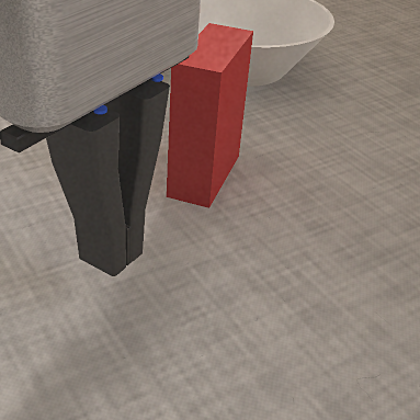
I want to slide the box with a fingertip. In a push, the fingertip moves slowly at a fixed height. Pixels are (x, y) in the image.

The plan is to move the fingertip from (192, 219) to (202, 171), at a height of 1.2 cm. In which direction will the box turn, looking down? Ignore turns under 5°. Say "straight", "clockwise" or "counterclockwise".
straight
